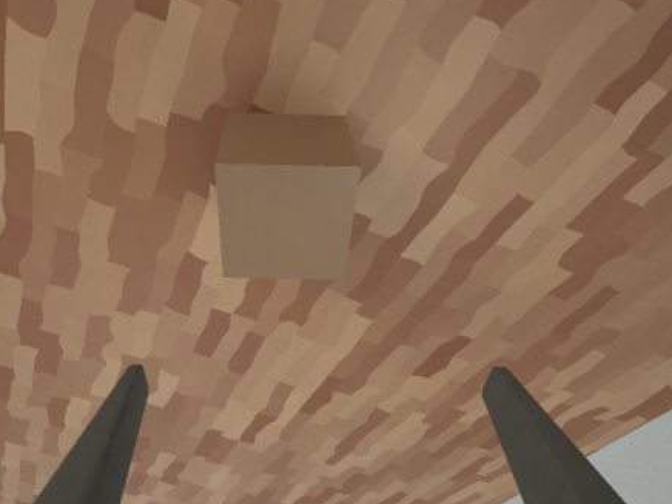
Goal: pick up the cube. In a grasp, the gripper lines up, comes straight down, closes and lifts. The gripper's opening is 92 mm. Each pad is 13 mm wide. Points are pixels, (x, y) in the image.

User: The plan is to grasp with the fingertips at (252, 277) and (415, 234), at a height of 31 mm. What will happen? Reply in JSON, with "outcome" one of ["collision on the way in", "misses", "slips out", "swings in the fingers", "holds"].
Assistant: {"outcome": "slips out"}
